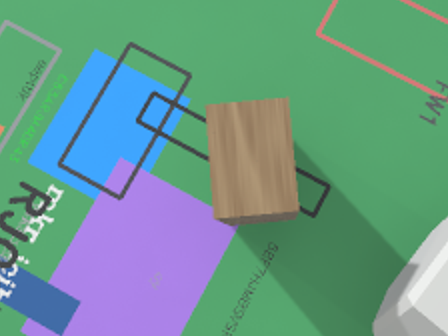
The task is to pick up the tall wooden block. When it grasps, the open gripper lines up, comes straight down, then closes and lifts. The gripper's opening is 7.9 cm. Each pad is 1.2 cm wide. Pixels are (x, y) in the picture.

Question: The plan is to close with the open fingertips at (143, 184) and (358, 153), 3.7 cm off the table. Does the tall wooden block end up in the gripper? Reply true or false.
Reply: true
